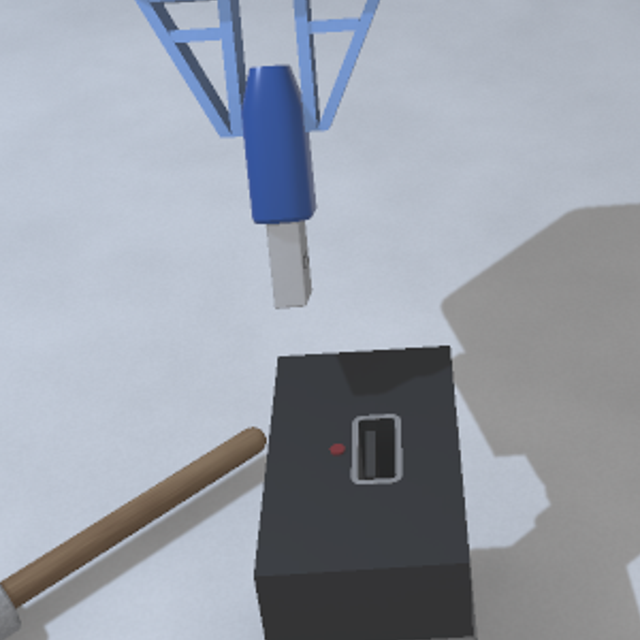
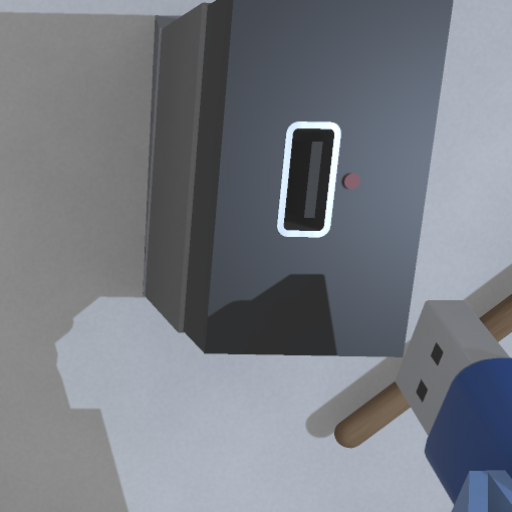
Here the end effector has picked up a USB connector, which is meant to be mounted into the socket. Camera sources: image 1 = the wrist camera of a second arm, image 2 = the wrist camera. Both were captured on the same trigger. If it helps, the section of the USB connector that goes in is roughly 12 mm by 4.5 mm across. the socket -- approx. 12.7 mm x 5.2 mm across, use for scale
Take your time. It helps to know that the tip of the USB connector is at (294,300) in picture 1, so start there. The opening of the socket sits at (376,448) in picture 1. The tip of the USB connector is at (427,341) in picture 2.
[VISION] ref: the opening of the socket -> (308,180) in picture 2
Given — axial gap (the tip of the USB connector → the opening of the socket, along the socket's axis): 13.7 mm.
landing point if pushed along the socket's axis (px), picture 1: (304,376)
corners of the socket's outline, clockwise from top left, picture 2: (293,128), (335,129), (323,231), (282,230)
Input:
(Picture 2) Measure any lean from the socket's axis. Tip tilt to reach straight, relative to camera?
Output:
8° away from the camera.
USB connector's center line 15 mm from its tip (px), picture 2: (489,430)
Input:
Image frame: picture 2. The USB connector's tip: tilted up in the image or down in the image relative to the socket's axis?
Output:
up
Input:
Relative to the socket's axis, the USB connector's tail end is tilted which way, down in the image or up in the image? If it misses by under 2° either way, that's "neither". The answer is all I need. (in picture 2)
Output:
down
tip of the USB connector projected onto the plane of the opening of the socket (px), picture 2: (376,316)
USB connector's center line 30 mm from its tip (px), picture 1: (272,90)
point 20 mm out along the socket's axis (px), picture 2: (378,190)
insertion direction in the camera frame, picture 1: [0.05, 0.84, 0.54]
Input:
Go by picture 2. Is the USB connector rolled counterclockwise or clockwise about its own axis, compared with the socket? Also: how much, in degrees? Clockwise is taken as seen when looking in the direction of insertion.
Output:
counterclockwise, 1°
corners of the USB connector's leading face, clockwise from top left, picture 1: (282,294), (312,291), (306,306), (274,309)
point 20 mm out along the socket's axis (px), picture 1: (365,329)
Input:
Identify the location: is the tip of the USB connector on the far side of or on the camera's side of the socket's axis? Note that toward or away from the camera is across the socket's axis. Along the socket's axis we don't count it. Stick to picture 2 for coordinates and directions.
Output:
far side
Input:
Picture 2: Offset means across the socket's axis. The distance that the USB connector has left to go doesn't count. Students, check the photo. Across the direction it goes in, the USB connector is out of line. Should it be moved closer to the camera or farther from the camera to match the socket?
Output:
Closer
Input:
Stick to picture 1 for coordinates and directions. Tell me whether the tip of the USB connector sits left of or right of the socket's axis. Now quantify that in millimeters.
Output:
left, 9 mm
